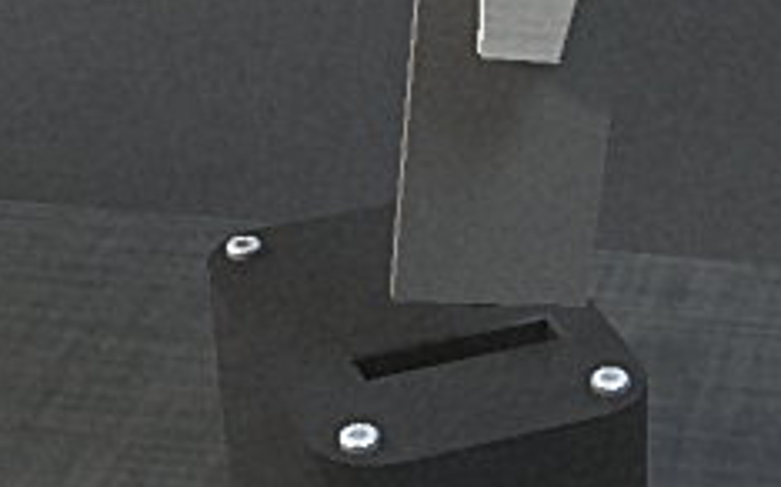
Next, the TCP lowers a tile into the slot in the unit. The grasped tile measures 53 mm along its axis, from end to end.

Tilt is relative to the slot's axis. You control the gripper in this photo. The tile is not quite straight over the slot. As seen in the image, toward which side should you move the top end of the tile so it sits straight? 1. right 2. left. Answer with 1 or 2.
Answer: 2

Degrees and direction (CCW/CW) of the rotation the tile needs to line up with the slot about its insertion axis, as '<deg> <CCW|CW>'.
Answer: 13 CCW

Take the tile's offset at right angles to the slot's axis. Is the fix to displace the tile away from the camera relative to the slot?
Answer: Yes

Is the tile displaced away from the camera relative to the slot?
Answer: No

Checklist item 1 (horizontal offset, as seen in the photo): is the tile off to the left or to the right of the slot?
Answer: Right
